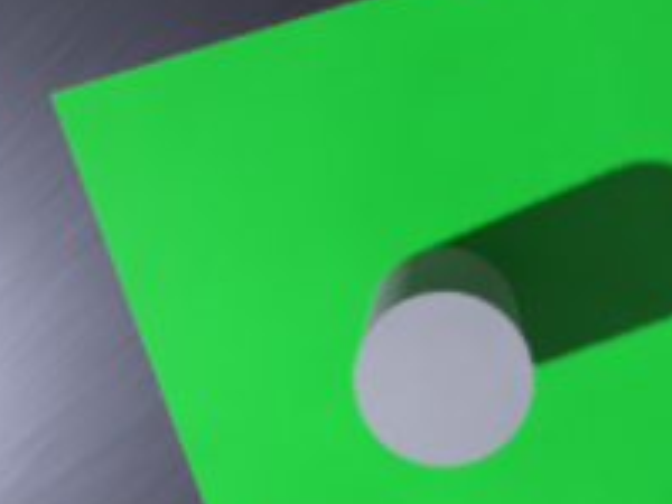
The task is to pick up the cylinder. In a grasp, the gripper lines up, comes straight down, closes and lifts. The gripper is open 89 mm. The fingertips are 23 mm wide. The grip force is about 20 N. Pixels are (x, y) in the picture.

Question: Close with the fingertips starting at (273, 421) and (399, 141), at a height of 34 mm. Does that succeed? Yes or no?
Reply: No
